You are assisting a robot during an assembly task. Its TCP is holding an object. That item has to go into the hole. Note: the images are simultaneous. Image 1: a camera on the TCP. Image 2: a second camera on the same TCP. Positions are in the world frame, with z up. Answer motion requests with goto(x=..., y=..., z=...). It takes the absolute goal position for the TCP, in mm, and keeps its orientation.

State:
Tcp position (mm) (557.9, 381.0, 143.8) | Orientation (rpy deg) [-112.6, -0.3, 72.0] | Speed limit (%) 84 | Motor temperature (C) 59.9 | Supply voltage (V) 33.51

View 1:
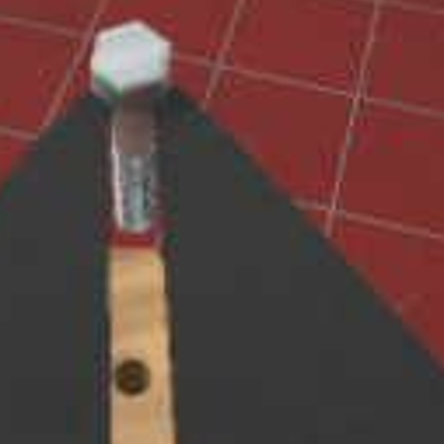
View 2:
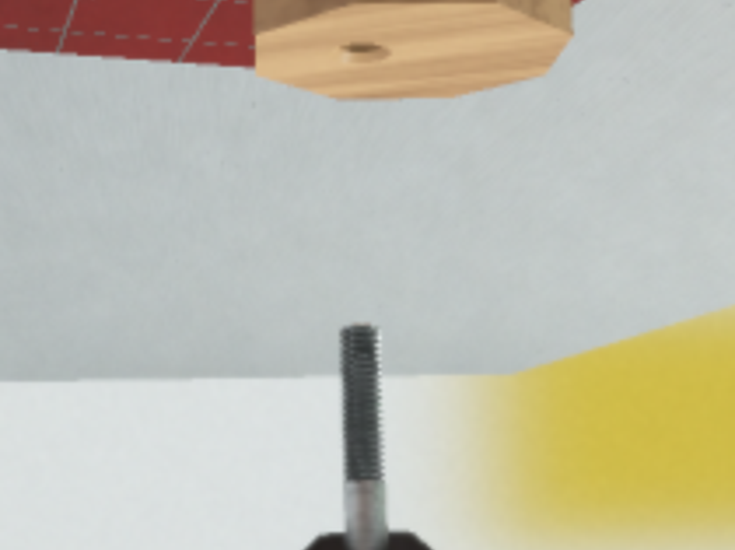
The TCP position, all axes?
(557.9, 381.0, 143.8)
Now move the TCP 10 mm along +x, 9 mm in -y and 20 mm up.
goto(x=567.9, y=372.0, z=163.8)
